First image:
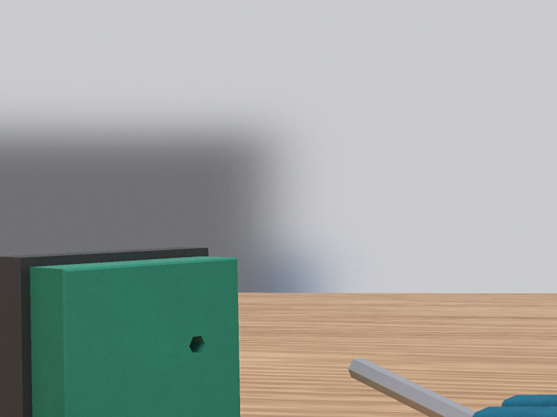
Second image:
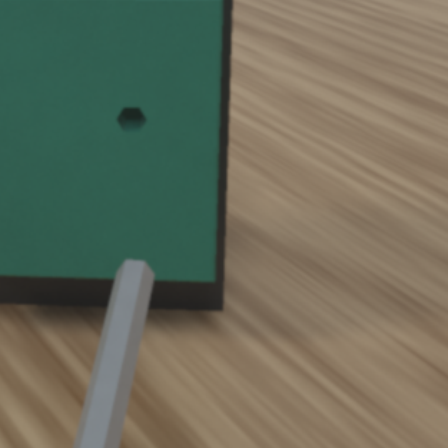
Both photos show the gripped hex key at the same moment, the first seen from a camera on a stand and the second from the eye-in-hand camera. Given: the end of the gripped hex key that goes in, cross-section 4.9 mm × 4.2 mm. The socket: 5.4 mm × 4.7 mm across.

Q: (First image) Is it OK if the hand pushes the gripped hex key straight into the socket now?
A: Not yet. Swing the gripped hex key's tail end 12.9° up in the image and 3.2° farther from the camera, pivoting on its leading end. Move the gripped hex key 0.7 mm down in the image and 3.2 mm closer to the camera. Then push it straight in.
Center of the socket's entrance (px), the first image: (197, 345)
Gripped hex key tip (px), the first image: (355, 366)
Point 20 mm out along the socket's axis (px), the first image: (248, 353)
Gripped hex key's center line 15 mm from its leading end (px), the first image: (405, 391)
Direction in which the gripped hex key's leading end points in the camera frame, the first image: [-0.61, -0.18, 0.77]
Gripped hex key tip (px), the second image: (136, 271)
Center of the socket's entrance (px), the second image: (131, 119)
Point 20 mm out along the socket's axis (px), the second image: (124, 168)
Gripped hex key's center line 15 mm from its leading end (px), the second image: (116, 357)
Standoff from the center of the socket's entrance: 51.2 mm
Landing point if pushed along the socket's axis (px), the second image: (150, 120)
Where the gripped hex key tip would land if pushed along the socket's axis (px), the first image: (206, 343)

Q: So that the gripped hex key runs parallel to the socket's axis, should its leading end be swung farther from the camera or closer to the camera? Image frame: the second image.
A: Farther

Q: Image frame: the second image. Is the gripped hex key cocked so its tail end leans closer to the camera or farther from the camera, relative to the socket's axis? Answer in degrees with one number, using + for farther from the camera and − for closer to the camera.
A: 12.4
